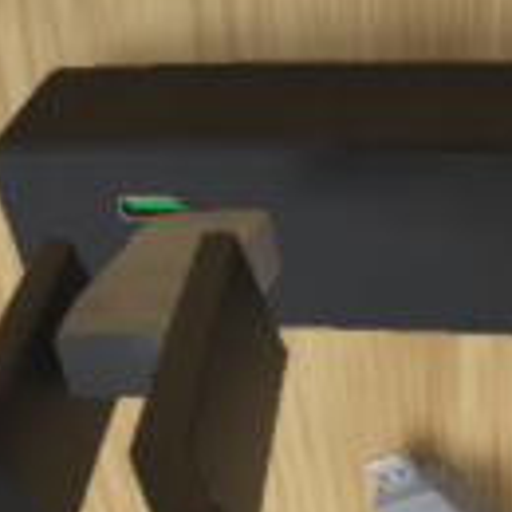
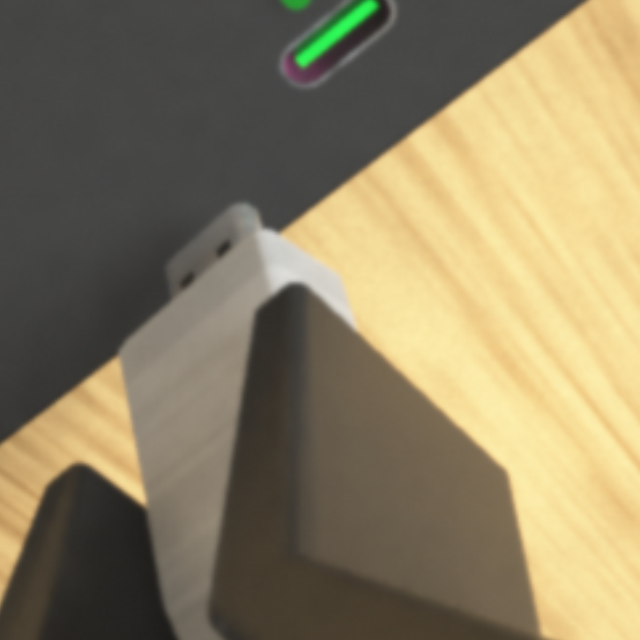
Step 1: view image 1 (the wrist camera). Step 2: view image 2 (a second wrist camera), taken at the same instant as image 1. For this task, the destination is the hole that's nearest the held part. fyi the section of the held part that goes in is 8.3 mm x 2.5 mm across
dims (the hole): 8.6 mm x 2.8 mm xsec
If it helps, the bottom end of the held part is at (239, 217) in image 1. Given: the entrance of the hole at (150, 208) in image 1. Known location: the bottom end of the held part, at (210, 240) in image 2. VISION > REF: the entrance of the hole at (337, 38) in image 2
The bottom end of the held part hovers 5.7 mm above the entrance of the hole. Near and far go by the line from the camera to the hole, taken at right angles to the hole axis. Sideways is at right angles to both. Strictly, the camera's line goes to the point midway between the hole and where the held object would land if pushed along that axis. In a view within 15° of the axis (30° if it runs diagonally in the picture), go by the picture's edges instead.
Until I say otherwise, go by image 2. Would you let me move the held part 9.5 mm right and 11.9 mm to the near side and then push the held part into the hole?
Not yet. Tilt the held part's tail end 9° left and 9° to the near side, pivoting on its tip. Turn it 4° clockwise, as seen from its tail end. Then make that move, and slide it straight in.
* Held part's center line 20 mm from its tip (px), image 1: (172, 297)
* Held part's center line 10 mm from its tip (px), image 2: (236, 344)
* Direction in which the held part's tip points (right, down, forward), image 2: [-0.27, -0.81, 0.52]
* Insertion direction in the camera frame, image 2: [-0.13, -0.73, 0.67]
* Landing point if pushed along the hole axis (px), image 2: (210, 195)
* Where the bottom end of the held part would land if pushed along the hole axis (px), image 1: (254, 188)
